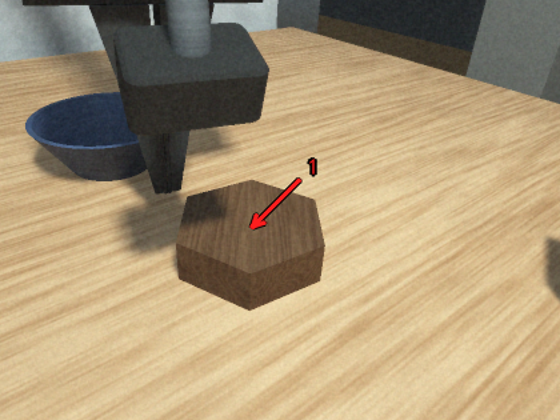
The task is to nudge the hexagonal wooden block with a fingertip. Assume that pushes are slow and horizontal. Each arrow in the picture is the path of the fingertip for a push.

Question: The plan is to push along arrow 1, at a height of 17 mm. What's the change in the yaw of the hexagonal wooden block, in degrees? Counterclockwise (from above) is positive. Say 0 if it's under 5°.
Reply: 0
